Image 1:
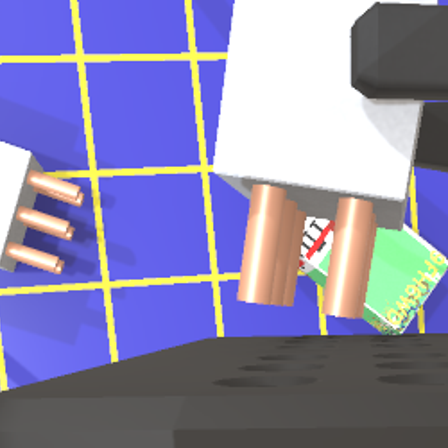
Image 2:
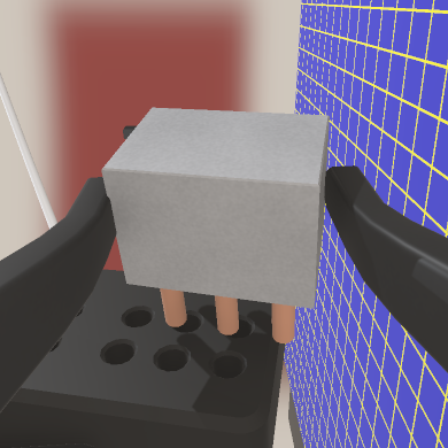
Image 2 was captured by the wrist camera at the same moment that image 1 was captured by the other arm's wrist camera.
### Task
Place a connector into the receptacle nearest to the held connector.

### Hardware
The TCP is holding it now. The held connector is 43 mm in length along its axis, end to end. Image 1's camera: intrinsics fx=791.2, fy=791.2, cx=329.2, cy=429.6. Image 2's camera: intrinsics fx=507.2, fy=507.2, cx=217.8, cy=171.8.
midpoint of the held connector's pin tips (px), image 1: [305, 309]
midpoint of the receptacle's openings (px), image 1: [354, 340]
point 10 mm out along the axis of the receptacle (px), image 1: [353, 268]
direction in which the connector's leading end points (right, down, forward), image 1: [-0.16, 0.98, 0.16]
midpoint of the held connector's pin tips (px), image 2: [234, 306]
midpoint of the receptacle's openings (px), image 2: [179, 338]
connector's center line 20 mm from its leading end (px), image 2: [229, 237]
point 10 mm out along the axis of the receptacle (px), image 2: [176, 301]
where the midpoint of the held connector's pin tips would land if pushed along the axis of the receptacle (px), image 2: [234, 321]
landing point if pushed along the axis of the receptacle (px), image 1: [306, 338]
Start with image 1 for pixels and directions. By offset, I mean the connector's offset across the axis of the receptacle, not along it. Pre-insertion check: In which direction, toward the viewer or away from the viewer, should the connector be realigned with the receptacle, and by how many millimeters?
Toward the viewer, 11 mm
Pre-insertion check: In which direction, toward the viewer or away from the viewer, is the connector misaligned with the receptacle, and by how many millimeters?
Away from the viewer, 11 mm
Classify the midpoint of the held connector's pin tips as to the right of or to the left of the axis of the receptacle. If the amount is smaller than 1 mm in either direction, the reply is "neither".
left
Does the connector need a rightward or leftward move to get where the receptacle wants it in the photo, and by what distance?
Rightward, 7 mm
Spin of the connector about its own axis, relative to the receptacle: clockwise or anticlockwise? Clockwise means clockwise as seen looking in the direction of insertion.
clockwise
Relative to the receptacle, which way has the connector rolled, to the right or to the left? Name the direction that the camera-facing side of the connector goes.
left
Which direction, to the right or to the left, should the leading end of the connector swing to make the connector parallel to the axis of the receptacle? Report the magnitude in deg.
10 degrees right
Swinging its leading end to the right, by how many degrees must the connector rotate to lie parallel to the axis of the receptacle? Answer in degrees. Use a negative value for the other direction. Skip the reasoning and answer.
+10
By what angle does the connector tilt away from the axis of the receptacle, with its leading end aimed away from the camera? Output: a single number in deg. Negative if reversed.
0
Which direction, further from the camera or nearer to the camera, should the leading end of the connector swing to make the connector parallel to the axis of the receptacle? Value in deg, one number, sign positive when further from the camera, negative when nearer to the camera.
0
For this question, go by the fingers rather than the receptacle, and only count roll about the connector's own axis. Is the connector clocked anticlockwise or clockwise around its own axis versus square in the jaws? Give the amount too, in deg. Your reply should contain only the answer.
15 degrees clockwise
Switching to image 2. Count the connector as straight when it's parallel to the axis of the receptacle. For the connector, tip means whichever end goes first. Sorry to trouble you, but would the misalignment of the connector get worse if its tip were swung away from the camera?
Yes
